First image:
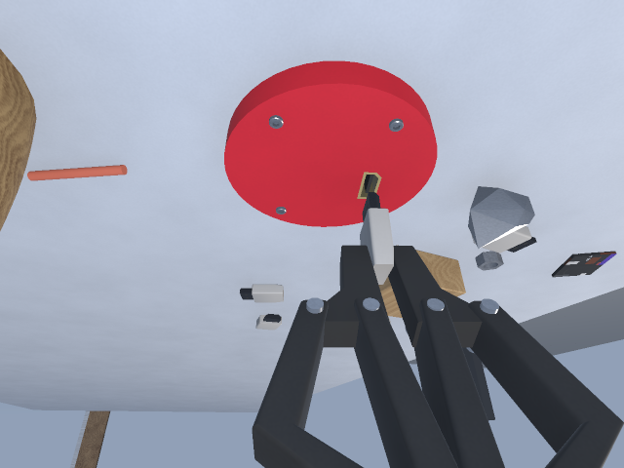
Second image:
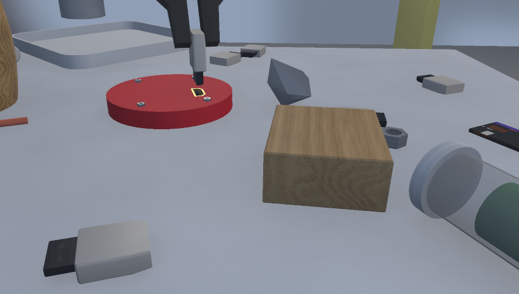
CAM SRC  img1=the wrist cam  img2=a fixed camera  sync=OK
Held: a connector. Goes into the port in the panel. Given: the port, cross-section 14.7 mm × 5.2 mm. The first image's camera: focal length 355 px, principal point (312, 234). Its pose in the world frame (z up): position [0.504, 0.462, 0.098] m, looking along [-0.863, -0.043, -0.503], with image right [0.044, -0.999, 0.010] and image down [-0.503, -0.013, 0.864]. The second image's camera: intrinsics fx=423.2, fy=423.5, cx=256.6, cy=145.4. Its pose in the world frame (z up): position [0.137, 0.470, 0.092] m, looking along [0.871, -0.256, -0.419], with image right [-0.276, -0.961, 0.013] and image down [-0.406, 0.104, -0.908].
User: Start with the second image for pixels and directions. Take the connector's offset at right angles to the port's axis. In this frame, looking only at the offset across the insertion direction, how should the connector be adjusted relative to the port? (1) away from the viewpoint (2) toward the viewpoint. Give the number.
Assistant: 1
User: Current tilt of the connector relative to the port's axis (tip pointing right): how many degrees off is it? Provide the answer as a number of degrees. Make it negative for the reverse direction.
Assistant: 0
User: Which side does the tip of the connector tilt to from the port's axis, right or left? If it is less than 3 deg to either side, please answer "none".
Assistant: none
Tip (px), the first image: (370, 202)
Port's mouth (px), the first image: (369, 186)
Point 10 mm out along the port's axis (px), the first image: (371, 207)
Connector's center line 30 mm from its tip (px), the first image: (378, 272)
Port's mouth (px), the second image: (198, 92)
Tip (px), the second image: (198, 82)
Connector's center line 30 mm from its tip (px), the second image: (196, 32)
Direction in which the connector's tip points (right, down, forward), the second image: [-0.01, 0.91, 0.42]
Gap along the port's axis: 6.8 mm
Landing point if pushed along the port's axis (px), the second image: (199, 92)
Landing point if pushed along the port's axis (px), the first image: (369, 188)
